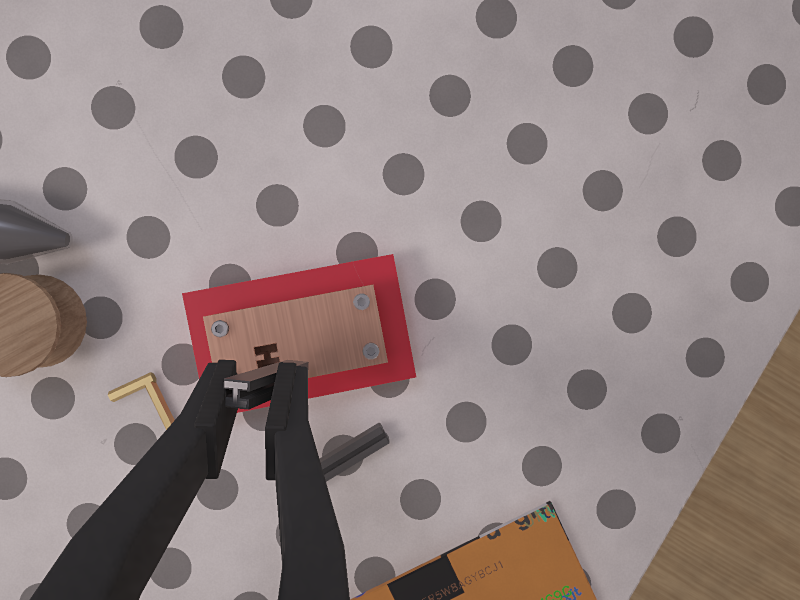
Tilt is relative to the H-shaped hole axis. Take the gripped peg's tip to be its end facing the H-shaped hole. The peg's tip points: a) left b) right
b
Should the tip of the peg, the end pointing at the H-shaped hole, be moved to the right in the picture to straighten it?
No
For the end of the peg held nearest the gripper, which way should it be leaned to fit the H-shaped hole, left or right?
right
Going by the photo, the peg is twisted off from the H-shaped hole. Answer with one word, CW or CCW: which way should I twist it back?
CCW
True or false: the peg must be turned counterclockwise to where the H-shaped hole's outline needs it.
True
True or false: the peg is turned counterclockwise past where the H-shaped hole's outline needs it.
False
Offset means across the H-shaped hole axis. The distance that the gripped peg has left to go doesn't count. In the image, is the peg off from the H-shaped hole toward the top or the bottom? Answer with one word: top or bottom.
bottom
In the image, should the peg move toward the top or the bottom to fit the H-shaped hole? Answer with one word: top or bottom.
top
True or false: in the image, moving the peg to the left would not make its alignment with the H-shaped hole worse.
True
